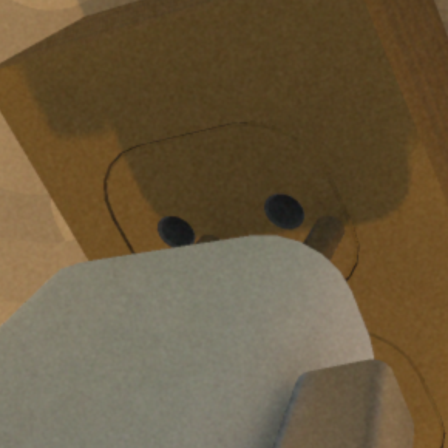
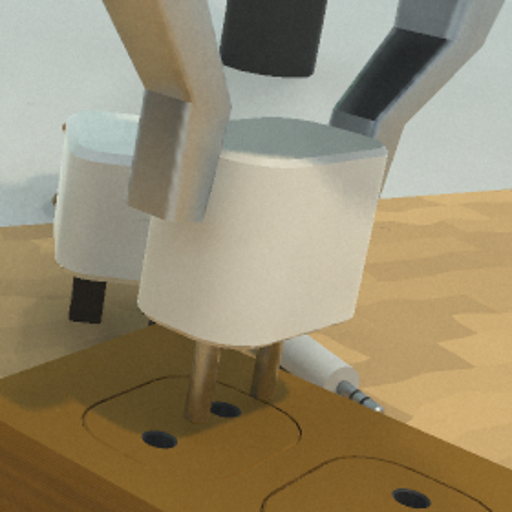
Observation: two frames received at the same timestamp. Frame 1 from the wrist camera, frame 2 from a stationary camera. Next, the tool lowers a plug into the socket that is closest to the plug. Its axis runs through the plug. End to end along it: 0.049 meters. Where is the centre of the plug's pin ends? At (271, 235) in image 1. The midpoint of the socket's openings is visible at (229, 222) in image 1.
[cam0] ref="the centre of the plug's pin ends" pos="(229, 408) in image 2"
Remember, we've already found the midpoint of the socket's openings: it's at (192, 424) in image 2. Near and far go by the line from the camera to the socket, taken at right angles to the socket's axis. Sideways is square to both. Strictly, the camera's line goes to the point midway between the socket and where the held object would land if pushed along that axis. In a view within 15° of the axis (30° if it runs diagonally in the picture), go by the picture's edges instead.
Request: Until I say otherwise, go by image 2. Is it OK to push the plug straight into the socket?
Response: Not yet. Tilt the plug's rear end 2 deg closer to the camera, pivoting on its tip. Roll it 3 deg counterclockwise, as seen from its rear end. Move the plug 5.7 mm left and 5.0 mm closer to the camera. Then slide it straight in.
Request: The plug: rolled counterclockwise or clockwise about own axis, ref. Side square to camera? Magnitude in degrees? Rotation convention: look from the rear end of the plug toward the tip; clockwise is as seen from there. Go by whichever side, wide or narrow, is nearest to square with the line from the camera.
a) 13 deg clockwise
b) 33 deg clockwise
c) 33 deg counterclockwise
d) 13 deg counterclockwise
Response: b
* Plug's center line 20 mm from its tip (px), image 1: (200, 339)
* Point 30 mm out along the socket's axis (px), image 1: (93, 390)
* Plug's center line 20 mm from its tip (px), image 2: (248, 302)
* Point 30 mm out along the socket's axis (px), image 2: (220, 263)
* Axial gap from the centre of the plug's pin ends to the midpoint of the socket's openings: 1.9 mm
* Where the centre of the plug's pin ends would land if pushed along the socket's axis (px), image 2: (227, 418)
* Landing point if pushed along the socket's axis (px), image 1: (277, 227)
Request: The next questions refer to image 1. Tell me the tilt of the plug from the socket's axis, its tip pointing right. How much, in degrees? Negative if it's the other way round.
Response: -1
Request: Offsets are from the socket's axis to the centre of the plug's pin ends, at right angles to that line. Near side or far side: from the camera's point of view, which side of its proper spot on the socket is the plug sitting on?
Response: Near side
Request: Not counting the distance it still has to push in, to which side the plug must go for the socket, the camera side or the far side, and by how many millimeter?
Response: To the far side, 4.6 mm.
